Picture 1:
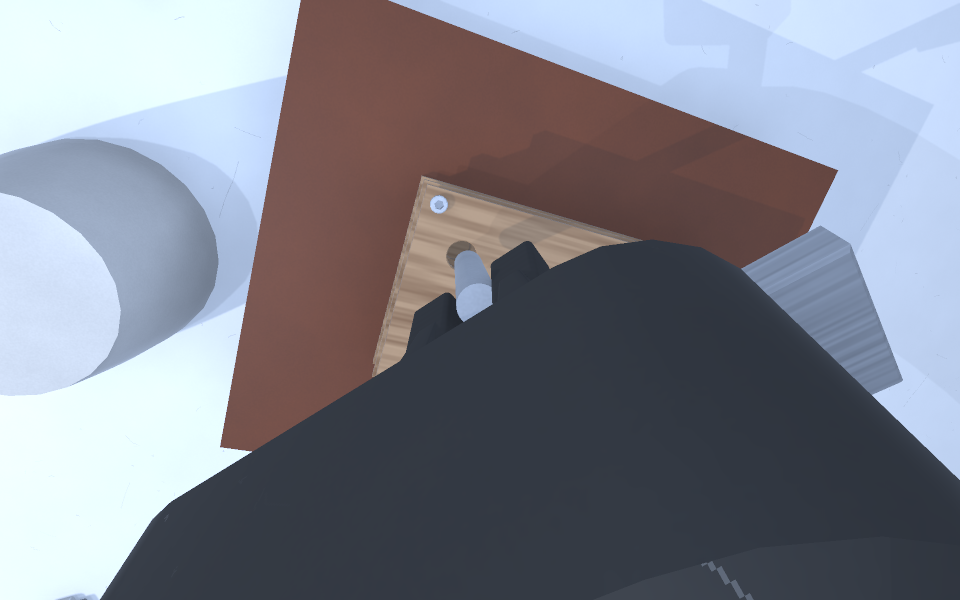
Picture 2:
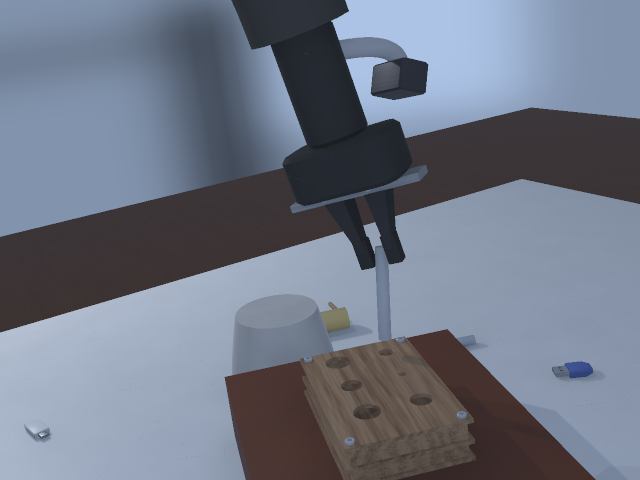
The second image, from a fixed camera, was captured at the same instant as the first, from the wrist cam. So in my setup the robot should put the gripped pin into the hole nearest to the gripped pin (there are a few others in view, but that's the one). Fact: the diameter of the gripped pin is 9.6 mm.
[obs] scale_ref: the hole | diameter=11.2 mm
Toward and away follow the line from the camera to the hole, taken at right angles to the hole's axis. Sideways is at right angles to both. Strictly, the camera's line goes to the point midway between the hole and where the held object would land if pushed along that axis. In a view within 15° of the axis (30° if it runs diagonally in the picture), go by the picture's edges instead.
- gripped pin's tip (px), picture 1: (468, 264)
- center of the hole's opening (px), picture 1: (462, 256)
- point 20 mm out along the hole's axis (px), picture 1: (470, 271)
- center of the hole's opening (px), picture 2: (386, 352)
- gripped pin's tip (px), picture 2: (385, 339)
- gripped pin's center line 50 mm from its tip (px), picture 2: (382, 273)
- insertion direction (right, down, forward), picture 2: [0.12, 0.94, 0.31]
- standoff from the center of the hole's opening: 11.1 mm
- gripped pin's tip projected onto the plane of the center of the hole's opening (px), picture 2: (386, 352)
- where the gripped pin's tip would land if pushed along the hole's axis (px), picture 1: (463, 256)
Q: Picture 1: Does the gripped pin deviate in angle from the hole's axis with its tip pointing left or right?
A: right
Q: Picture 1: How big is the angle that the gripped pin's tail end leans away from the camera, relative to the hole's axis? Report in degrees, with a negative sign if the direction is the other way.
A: -11
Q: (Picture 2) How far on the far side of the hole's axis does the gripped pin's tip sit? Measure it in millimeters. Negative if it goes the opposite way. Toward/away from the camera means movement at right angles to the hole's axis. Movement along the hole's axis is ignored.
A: -0.5
